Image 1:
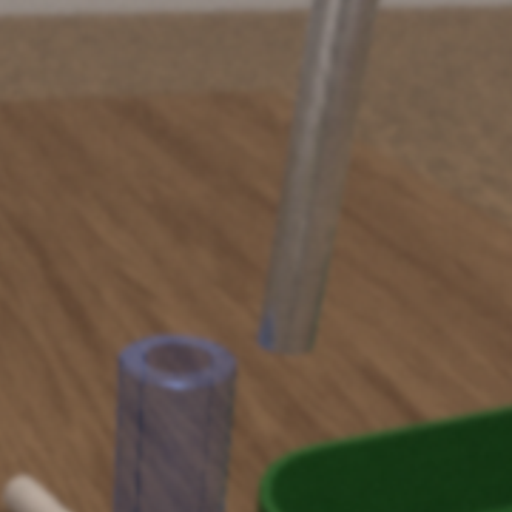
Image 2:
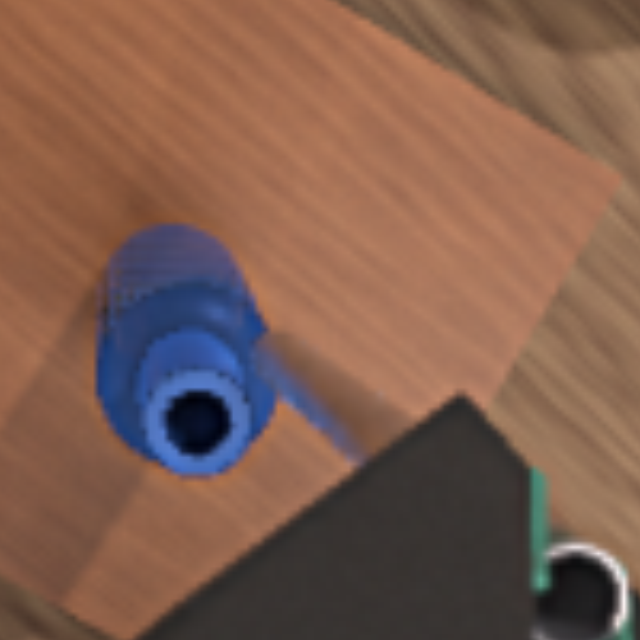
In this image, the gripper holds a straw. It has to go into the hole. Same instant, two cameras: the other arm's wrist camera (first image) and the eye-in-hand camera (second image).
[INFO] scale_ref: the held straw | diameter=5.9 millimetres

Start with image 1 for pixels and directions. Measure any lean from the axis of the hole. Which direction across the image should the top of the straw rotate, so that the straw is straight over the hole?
Left
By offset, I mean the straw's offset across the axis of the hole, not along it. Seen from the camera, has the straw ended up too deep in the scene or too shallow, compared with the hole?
Too deep
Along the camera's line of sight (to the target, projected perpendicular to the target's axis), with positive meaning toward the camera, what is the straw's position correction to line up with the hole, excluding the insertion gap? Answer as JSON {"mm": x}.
{"mm": 3.1}
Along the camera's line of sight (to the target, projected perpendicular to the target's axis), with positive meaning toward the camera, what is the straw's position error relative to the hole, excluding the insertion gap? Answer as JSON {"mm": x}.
{"mm": -3.1}
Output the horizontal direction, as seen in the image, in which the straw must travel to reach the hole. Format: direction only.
left
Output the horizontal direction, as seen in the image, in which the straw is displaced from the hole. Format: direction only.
right
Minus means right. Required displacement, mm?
10.7 mm
